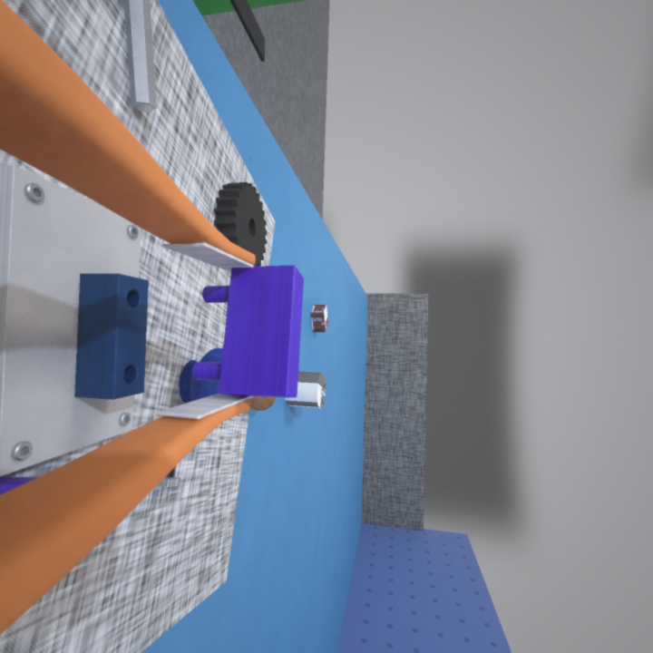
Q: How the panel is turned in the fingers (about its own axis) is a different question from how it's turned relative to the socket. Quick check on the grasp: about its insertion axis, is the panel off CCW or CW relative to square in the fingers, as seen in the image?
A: CW

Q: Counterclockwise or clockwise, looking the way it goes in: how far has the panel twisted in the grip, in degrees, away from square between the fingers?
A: clockwise, 11.5 degrees

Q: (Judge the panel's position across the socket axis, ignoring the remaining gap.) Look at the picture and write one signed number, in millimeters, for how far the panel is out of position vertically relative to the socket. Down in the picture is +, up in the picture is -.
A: -2.2 mm

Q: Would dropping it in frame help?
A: Yes

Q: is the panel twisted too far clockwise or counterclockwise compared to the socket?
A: clockwise
